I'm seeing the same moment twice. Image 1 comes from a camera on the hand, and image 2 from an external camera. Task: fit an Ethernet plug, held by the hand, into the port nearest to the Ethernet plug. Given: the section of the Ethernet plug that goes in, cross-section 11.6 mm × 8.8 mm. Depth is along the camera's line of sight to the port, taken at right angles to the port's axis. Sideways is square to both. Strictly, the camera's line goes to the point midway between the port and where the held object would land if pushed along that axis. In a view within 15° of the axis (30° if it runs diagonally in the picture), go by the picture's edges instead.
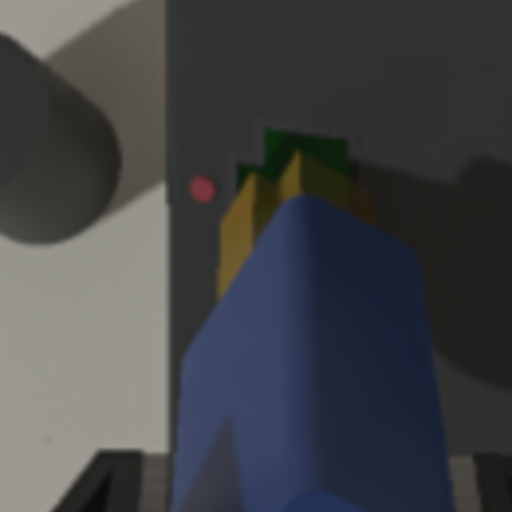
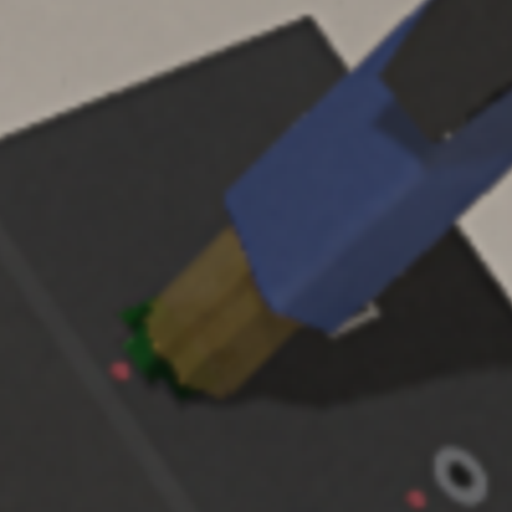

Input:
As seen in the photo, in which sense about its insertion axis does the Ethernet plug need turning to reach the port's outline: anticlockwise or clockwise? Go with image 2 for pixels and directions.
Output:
anticlockwise
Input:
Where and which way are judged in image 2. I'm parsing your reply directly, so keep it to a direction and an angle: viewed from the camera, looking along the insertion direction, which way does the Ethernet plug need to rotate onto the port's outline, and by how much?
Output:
counterclockwise 29°
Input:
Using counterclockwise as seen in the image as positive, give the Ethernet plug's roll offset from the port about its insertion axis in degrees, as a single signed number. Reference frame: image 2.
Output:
-29
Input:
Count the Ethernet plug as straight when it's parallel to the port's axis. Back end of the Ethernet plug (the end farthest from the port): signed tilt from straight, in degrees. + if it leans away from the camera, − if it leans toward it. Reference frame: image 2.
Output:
17°
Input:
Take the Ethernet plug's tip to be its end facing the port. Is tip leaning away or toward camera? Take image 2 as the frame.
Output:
toward
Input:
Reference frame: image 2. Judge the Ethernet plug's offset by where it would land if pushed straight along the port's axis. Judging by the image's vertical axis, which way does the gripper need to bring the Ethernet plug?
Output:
Up
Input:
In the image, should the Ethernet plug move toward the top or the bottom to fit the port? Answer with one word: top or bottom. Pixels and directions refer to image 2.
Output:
top
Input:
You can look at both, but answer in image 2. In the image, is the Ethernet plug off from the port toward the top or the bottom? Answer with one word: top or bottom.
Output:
bottom
